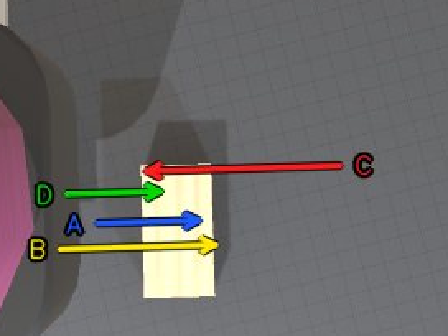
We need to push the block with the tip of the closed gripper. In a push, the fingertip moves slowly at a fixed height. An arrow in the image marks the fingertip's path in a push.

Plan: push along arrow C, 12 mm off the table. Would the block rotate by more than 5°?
Yes
